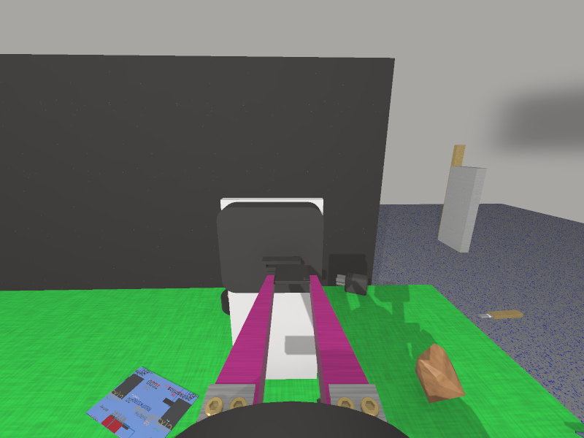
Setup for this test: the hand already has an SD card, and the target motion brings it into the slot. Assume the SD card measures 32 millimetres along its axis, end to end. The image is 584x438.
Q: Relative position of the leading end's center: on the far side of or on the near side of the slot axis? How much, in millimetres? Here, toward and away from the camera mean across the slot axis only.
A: near side, 1.0 mm
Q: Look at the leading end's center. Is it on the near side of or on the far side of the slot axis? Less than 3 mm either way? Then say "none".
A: none
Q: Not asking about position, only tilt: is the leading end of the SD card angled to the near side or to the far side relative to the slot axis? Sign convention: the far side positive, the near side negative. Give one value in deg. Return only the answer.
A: 7
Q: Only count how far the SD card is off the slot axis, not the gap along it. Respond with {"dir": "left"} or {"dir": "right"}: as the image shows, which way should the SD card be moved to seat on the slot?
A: {"dir": "left"}
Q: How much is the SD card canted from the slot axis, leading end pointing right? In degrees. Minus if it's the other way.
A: 0
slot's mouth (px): (281, 266)
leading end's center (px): (291, 265)
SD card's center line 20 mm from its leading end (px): (291, 275)
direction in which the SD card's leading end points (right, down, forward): [-0.01, -0.16, 0.99]
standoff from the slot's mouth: 0.3 mm
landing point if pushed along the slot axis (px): (291, 265)
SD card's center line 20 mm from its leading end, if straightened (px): (291, 278)
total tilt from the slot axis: 7 degrees
